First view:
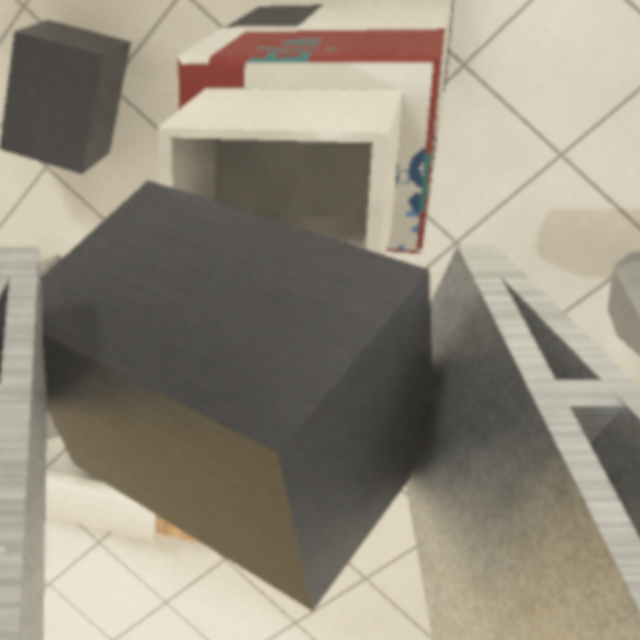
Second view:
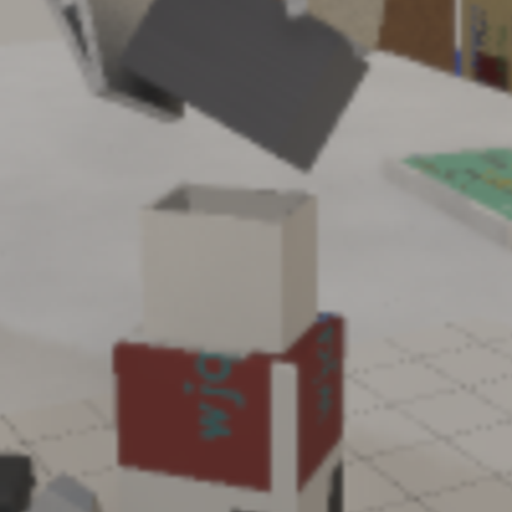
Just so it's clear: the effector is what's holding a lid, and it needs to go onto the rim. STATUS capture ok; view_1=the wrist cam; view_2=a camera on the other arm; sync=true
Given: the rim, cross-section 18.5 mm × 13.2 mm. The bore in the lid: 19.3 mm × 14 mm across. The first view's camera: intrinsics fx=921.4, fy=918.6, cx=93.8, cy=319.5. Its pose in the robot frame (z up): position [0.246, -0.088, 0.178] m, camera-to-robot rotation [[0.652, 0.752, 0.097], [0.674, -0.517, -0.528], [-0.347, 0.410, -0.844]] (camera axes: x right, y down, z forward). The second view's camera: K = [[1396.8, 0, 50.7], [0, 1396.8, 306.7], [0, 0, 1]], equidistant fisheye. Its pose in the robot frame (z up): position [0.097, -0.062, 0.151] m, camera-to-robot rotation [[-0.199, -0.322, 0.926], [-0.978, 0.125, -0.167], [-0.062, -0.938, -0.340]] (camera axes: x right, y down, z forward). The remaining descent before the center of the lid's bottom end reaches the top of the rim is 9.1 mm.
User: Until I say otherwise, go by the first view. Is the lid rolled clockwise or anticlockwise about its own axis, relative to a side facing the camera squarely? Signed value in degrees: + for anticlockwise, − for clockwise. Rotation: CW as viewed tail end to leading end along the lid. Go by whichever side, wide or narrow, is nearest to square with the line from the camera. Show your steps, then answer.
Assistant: Across its leading end, its midline runs from (174, 262) to (434, 362)
Square to the camera, that would run from (176, 209) to (411, 410)
So it's rolled about 34° anticlockwise
Answer: 34
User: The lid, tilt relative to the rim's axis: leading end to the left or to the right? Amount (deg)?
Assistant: Right, 14 degrees
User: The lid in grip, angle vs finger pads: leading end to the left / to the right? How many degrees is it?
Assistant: Right, 42 degrees
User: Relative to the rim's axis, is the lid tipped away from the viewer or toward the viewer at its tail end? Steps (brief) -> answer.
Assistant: If it were straight, the lid would be seen about 25° from end-on
It's seen about 57° from end-on
Its tail end leans 57 - 25 = 32° away from the viewer, so its leading end points toward the viewer
Answer: Away
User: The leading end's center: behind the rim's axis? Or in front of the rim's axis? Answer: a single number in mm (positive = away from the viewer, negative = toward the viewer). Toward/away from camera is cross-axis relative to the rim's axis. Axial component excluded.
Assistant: 3.0
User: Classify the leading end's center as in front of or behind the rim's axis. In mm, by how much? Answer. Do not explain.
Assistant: Behind, 3.0 mm
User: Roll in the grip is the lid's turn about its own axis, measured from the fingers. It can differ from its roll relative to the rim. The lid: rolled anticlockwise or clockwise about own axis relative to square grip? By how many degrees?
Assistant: Anticlockwise, 21 degrees
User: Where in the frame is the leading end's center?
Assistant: (290, 307)
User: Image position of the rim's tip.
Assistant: (266, 208)
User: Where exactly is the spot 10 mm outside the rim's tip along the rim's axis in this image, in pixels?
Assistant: (241, 249)
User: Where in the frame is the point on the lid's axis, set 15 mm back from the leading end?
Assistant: (168, 444)
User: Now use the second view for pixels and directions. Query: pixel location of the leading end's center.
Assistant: (214, 120)
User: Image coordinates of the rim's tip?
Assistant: (229, 201)
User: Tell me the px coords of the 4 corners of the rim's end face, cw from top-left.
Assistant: (138, 209), (182, 182), (316, 194), (281, 223)
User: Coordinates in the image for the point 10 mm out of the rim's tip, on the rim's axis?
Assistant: (226, 122)
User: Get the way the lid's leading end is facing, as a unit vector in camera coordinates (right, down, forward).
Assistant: [-0.49, 0.85, 0.18]
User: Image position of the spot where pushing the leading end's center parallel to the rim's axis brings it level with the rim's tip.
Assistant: (216, 189)
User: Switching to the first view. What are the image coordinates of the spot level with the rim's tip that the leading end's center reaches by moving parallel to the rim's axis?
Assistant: (308, 264)
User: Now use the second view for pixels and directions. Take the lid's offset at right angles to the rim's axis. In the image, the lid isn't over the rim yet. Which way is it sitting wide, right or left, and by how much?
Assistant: Left, 1.5 mm
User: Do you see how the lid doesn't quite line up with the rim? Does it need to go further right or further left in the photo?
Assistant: It needs to go further right.
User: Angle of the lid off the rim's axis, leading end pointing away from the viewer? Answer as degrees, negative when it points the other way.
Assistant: -12
